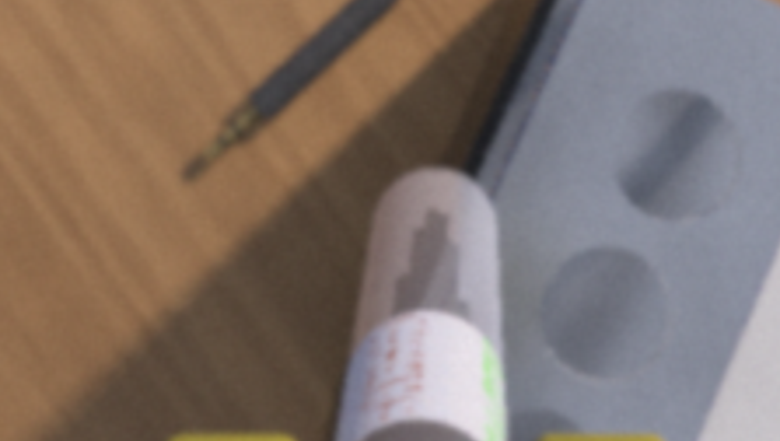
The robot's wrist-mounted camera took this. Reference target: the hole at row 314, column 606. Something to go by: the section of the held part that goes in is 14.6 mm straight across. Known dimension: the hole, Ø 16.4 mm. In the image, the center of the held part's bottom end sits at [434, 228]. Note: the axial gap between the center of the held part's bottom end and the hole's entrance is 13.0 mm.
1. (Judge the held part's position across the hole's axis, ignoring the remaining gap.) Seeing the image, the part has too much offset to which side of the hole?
The left
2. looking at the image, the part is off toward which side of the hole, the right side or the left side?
the left side
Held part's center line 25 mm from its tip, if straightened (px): [436, 244]
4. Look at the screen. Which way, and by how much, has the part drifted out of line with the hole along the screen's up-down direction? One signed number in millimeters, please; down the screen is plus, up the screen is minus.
-11.4 mm
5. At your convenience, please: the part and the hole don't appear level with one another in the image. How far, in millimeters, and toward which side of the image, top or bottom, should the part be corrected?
Toward the bottom, 11.4 mm
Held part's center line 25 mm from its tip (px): [430, 290]
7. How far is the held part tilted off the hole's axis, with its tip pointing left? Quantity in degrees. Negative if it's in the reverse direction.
-1
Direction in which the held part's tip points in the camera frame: [-0.01, -0.02, 1.00]
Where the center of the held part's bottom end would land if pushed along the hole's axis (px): [433, 220]
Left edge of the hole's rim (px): [540, 315]
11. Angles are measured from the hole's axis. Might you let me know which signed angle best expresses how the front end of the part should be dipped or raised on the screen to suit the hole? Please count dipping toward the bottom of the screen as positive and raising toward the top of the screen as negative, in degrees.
+11°
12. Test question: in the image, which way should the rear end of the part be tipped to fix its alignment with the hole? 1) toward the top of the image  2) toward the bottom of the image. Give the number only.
1
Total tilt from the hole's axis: 11°
